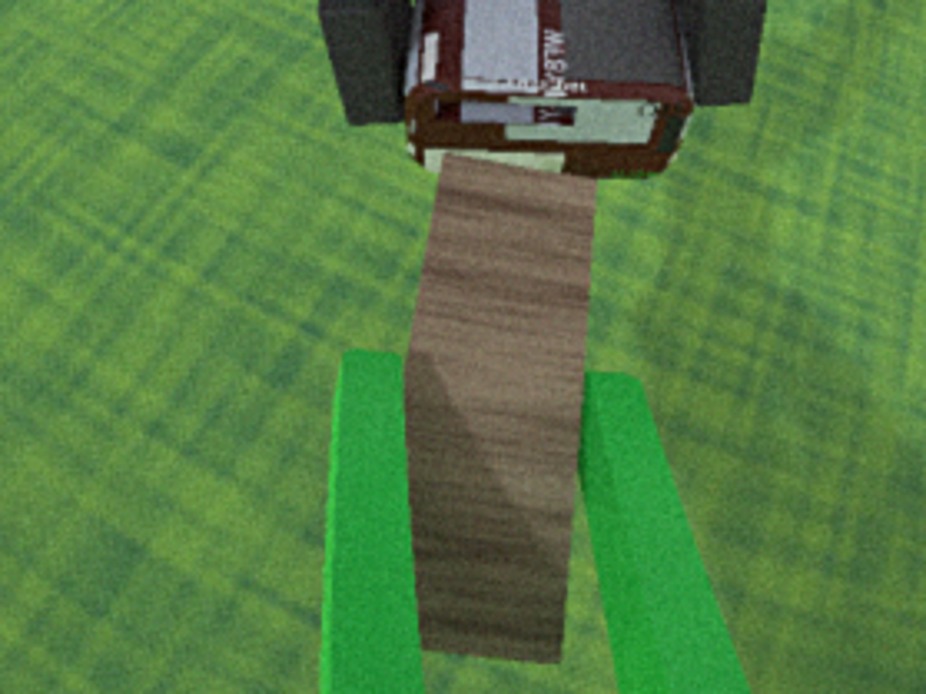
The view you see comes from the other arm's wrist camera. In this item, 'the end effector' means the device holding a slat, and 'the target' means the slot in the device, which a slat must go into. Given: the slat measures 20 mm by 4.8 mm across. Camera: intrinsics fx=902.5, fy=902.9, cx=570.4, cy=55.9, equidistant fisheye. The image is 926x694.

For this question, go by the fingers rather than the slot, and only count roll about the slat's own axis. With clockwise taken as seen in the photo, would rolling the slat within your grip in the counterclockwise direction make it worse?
Yes
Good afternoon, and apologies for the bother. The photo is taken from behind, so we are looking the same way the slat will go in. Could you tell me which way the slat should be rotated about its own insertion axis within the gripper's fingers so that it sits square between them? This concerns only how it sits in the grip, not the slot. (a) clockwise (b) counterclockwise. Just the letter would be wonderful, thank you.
a
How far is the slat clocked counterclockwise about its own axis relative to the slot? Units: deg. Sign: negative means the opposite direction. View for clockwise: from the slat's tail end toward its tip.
-5.3
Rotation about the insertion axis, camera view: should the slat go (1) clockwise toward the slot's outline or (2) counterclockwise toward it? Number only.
2
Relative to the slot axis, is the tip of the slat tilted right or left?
right
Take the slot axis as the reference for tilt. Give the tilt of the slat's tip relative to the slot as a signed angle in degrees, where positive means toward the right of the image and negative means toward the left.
+6.5°
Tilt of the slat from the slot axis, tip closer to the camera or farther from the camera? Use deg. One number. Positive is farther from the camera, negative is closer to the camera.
+1.3
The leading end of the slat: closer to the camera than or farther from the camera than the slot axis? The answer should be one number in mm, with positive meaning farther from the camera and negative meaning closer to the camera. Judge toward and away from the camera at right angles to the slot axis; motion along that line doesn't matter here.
-6.0
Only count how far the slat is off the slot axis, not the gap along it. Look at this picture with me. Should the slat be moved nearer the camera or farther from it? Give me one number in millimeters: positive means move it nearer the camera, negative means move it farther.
-6.0 mm
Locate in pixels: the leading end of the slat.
(517, 175)
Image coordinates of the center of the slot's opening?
(505, 113)
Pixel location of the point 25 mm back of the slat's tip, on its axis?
(495, 355)
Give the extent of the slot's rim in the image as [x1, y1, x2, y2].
[435, 100, 578, 126]
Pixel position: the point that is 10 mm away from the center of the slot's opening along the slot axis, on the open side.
(505, 173)
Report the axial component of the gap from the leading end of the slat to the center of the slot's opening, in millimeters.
13.9
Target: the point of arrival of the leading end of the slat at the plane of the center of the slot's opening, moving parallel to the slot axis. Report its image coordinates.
(517, 88)
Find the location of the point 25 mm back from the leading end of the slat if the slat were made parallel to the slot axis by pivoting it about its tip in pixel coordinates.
(520, 358)
